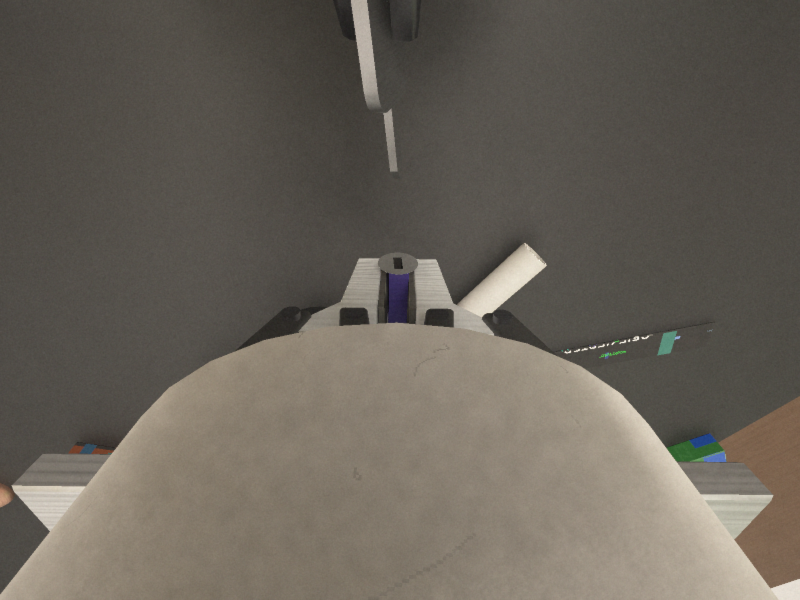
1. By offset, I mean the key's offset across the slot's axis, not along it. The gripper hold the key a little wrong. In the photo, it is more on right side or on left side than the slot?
Left side

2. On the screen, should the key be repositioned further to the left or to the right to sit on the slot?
It should be repositioned further to the right.

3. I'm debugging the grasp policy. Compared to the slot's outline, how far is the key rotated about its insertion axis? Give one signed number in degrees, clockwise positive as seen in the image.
19°

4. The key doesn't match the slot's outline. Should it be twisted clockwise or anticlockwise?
anticlockwise

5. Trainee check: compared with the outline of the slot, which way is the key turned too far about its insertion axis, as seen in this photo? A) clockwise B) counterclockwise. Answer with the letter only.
A

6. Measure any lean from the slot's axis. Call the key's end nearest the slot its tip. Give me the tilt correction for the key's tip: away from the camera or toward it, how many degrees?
Toward the camera, 5°

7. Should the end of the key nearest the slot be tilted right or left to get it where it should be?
left

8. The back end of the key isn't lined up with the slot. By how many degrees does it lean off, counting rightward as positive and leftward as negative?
-7°

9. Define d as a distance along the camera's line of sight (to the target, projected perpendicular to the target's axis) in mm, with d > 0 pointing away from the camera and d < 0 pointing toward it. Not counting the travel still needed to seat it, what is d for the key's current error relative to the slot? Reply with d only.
10

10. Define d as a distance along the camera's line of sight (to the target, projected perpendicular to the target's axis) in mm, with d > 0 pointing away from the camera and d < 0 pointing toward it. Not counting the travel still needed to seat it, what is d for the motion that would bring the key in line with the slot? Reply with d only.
-10

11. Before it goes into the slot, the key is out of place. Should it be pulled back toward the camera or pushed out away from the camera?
Pulled back
